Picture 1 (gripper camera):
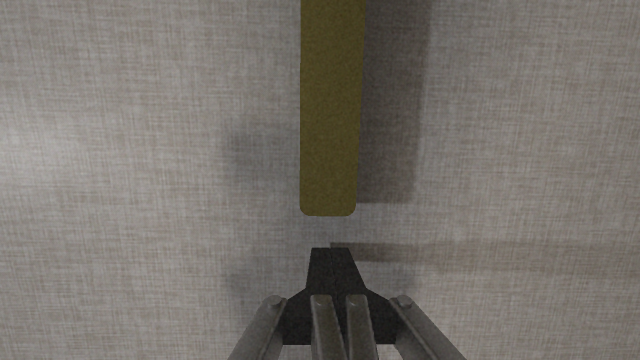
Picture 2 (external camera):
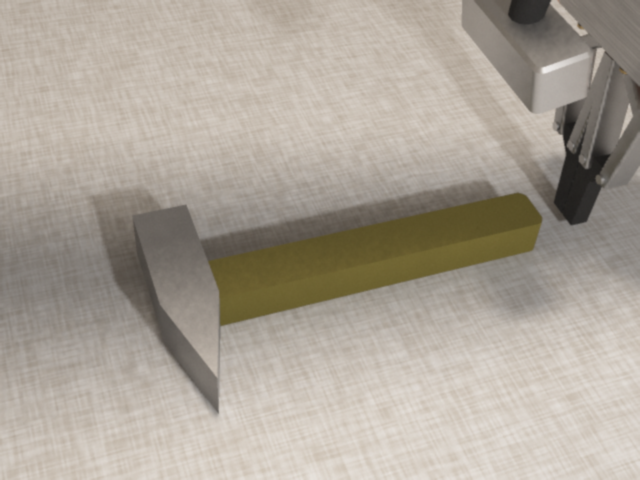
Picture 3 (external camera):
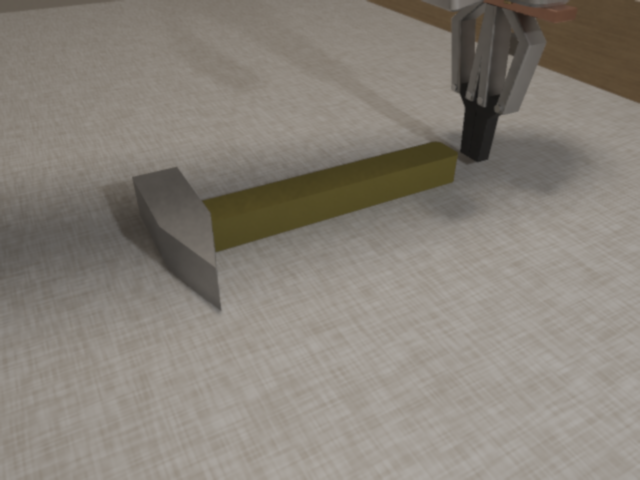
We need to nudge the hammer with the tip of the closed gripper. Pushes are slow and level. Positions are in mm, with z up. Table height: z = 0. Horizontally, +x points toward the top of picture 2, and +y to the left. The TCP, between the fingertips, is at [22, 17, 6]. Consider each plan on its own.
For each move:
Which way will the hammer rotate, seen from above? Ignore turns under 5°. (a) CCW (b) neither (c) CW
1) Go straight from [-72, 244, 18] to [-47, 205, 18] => b
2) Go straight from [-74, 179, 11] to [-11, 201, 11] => a
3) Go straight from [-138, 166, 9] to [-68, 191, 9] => c
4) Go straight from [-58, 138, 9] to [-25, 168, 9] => a
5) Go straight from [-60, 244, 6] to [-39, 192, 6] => b
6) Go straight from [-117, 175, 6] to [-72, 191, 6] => c
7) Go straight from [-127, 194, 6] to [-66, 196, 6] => a
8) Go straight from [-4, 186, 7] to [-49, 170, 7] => c
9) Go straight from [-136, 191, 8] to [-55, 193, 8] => a
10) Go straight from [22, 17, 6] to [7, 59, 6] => b
